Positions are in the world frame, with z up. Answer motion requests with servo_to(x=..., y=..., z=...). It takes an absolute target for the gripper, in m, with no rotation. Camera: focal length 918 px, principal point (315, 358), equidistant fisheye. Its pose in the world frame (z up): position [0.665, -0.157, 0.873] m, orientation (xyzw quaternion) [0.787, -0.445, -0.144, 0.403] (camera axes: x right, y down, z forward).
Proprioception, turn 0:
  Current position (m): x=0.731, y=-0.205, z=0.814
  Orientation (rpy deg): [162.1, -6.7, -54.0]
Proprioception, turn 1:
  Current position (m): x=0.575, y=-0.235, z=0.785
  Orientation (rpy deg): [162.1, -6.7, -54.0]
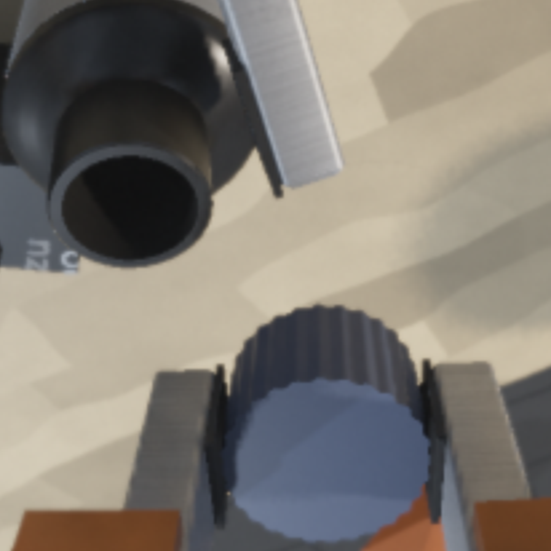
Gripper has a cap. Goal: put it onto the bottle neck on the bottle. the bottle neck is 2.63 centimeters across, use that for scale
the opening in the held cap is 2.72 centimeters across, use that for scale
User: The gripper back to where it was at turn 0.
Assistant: servo_to(x=0.731, y=-0.205, z=0.814)

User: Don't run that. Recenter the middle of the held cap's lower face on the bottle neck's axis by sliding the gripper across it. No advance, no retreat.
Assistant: servo_to(x=0.582, y=-0.196, z=0.785)
